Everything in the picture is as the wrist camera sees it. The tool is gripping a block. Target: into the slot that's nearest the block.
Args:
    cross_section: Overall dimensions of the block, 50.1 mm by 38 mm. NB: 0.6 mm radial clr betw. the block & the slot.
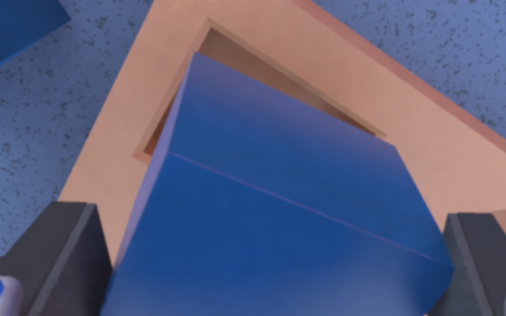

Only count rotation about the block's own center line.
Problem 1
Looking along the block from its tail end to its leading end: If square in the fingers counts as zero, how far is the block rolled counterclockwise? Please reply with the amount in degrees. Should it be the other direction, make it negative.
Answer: -26
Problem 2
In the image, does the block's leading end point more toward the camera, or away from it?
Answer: Away
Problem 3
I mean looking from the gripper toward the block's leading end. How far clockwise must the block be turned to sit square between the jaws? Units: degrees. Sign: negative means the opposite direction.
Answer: -26
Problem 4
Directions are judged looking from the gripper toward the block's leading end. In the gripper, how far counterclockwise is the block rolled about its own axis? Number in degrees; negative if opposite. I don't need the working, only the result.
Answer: -26
